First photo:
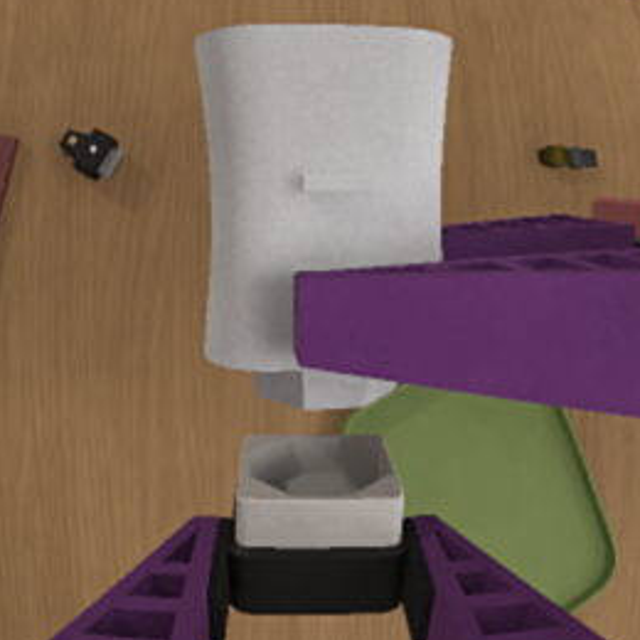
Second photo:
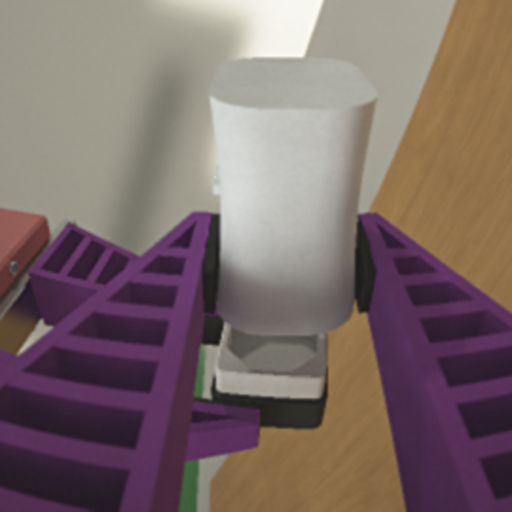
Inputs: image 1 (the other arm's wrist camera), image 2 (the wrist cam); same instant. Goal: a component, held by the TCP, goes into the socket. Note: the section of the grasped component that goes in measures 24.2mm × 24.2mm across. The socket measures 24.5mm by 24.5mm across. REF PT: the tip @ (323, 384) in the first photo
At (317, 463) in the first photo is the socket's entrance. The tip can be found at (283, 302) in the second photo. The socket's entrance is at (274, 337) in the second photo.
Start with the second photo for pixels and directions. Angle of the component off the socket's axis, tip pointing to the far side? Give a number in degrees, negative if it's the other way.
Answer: -1
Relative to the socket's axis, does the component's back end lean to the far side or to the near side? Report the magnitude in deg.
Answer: Far side, 1°
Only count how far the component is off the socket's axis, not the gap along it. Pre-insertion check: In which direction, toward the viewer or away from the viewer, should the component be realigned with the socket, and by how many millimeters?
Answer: Away from the viewer, 0.9 mm
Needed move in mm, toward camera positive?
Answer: -0.9 mm
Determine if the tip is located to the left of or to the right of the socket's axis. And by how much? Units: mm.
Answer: Right, 1.8 mm
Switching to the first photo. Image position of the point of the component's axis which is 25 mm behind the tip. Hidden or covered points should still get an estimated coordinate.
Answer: (323, 243)
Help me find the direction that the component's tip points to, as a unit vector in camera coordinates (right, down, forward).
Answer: [0.02, 0.97, 0.24]
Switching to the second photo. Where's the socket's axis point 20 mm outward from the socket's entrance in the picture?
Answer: (277, 283)
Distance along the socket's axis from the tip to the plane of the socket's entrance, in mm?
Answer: 14.6 mm
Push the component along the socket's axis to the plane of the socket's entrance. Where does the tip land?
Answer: (280, 340)
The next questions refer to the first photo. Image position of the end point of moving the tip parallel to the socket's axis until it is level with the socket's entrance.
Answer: (321, 459)
